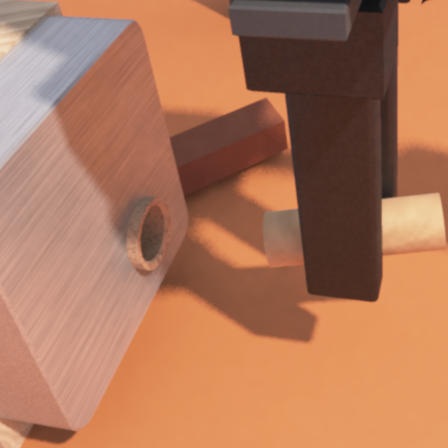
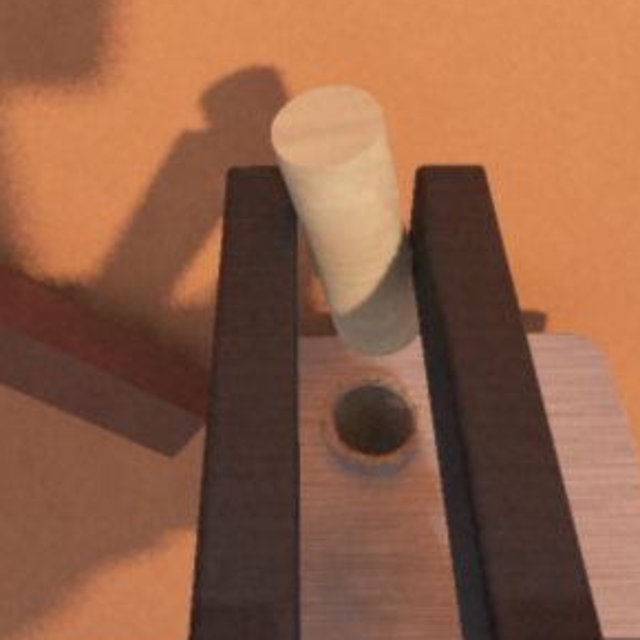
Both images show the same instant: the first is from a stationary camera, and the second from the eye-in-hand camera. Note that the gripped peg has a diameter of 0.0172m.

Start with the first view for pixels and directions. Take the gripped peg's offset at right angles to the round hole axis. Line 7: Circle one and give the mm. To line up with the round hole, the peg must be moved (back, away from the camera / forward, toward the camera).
Back, away from the camera, 0.9 mm
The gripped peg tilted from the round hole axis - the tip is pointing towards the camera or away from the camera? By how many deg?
towards, 5°
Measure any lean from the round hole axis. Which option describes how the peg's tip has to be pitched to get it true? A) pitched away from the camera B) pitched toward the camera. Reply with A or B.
A
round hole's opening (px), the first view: (155, 233)
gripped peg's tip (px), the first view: (268, 239)
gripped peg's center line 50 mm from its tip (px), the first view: (431, 222)
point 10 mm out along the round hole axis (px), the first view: (184, 236)
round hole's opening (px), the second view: (373, 417)
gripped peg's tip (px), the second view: (379, 317)
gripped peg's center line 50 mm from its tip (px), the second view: (330, 139)
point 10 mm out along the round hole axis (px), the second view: (375, 391)
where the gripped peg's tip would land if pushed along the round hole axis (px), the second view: (369, 425)
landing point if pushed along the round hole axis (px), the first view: (154, 226)
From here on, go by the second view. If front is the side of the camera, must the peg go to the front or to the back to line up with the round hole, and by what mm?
To the back, 2.3 mm.
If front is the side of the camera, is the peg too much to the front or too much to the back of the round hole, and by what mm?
Too much to the front, 2.3 mm.
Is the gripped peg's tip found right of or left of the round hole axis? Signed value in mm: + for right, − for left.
-0.6
